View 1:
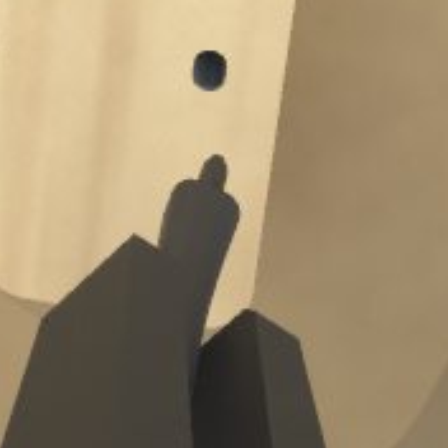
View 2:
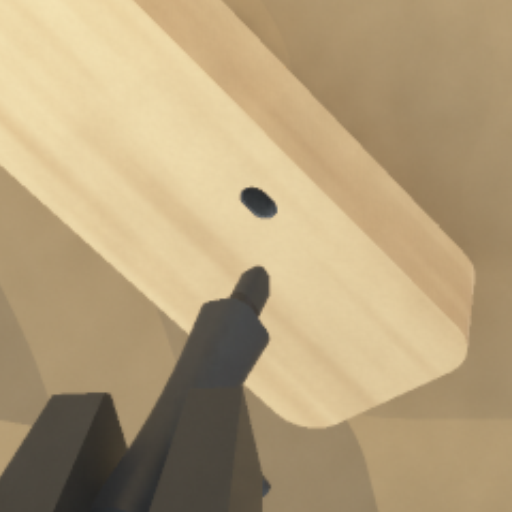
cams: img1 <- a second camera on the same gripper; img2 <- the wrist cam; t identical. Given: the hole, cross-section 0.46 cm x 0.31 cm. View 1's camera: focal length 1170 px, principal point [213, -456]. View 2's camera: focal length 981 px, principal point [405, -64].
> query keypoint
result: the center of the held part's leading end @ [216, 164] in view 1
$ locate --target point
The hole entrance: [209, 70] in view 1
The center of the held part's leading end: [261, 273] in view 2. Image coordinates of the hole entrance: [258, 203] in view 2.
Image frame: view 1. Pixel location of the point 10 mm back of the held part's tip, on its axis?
[194, 239]
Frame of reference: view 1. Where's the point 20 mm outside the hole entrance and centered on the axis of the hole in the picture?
[187, 221]
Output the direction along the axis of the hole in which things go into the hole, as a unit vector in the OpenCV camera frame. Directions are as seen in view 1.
[0.09, -0.24, 0.97]
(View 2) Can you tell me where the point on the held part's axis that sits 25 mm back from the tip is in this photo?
[151, 484]
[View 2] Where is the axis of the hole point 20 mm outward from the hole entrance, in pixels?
[204, 338]
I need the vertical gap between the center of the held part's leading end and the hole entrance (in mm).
10 mm
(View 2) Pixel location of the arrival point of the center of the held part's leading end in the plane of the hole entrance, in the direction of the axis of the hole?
[284, 210]
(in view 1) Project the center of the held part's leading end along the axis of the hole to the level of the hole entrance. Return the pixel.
[224, 93]
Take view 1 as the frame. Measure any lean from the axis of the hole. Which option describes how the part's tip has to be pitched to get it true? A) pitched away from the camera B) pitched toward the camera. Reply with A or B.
B
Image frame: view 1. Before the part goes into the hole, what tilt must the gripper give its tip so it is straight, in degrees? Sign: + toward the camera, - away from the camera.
+4°
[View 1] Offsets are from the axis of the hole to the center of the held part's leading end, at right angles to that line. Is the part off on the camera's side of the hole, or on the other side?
the other side
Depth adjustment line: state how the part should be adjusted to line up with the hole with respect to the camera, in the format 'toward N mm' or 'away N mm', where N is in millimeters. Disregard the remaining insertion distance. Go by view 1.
toward 3 mm
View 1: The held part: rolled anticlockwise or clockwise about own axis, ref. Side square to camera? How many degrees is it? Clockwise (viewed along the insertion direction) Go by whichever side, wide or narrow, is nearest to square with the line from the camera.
clockwise, 4°
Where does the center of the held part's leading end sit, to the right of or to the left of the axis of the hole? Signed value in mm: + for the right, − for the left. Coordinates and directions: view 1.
2
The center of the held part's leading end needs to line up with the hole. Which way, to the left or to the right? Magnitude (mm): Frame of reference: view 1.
left, 2 mm
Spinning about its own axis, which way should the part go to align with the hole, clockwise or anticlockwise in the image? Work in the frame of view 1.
It should go anticlockwise.
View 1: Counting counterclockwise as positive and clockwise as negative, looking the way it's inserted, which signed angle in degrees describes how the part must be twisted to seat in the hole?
12°
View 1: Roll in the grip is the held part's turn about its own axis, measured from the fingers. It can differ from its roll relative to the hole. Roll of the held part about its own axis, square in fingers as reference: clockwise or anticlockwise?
anticlockwise
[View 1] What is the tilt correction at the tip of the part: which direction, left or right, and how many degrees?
Left, 6°
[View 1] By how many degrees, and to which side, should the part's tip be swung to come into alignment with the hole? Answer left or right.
6 degrees, left
